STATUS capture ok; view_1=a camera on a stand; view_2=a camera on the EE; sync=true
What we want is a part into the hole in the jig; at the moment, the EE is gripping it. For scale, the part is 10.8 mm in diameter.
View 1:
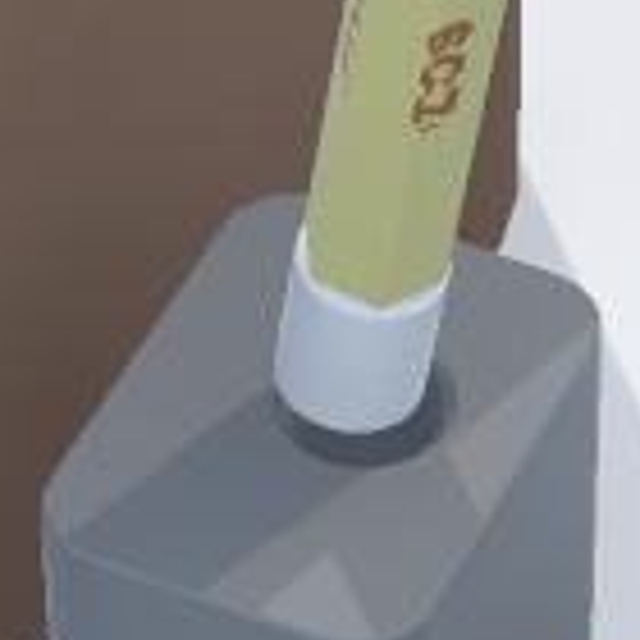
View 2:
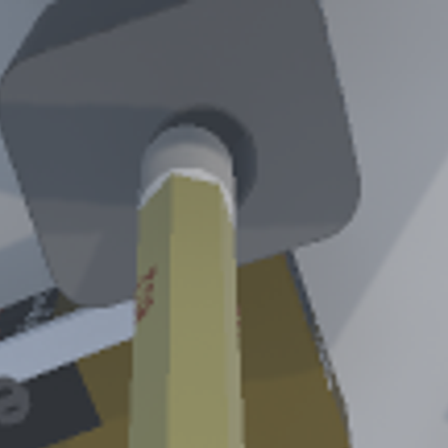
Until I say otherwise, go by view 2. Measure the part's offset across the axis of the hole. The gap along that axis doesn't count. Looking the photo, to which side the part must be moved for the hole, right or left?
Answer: Right
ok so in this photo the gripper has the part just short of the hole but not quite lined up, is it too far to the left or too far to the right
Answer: too far to the left
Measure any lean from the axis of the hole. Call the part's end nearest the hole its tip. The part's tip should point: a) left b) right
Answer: b
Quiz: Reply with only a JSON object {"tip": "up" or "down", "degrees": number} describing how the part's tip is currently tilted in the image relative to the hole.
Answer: {"tip": "up", "degrees": 8.9}
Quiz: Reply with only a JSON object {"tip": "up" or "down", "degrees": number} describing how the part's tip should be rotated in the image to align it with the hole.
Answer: {"tip": "down", "degrees": 8.9}
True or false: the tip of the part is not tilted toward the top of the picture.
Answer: False
